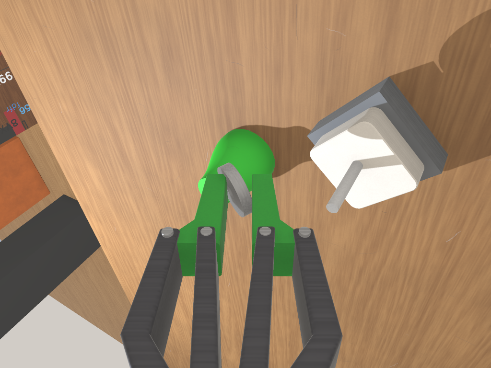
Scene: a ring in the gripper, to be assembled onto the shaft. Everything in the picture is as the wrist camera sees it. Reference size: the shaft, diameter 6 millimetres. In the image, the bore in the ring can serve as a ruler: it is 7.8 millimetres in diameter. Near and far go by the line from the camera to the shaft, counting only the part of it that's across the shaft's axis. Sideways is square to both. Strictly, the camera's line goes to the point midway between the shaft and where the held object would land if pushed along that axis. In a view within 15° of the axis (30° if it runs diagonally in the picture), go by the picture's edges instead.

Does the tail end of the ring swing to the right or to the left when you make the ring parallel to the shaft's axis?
Right
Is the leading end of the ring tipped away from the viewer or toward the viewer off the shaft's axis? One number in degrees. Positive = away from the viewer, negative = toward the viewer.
-21
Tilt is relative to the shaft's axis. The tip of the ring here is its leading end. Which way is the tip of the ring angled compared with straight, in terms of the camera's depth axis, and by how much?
Toward the camera, 21°
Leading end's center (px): x=240, y=187
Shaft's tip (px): x=332, y=208
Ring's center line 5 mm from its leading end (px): x=231, y=191
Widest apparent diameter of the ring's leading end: 55 px
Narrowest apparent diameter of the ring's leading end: 12 px
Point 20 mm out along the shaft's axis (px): x=315, y=237
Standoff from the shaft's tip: 10.5 mm
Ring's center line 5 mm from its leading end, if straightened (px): x=235, y=193
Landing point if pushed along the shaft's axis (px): x=251, y=175
